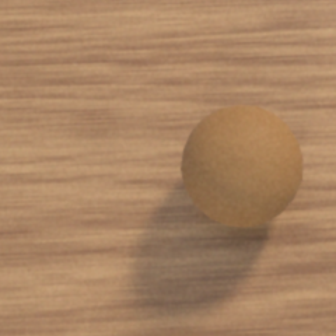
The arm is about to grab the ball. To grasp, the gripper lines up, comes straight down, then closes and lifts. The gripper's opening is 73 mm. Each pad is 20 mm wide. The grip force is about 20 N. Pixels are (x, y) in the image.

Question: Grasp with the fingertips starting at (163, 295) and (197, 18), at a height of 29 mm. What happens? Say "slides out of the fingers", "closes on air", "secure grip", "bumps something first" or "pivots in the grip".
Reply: slides out of the fingers
